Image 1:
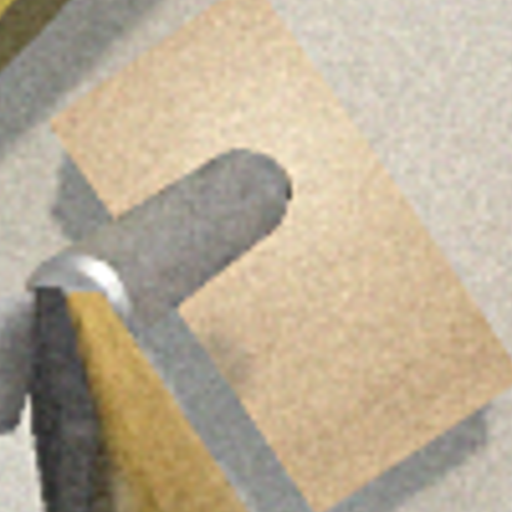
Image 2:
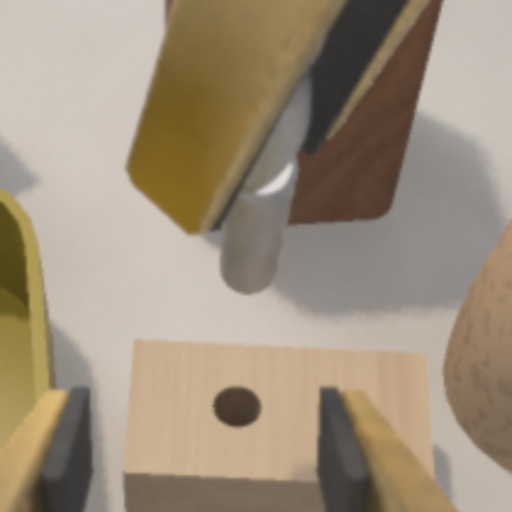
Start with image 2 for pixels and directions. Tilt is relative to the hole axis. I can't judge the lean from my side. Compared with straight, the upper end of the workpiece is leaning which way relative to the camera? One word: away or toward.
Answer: toward

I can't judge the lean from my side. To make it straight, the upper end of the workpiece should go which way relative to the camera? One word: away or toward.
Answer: away

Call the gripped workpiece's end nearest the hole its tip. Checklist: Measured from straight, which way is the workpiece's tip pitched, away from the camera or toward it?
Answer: The tip is pitched 22° away from the camera.
